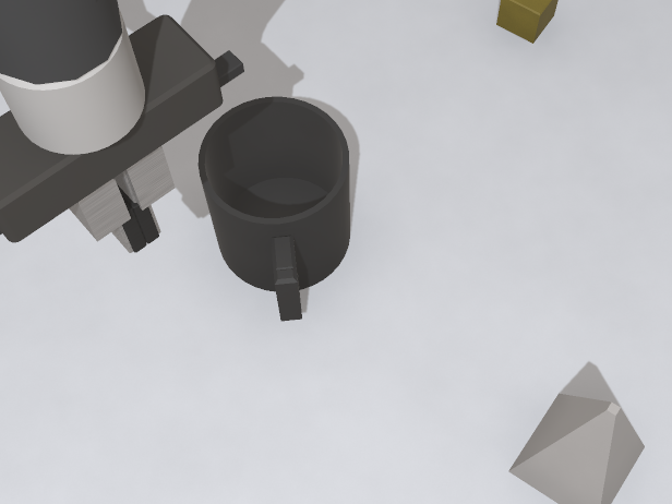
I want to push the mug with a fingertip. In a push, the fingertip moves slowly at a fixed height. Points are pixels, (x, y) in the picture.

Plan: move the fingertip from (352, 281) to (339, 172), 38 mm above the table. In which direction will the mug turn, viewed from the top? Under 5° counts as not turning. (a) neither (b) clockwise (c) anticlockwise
c

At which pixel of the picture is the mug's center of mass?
(281, 212)

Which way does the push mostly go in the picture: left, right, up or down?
up
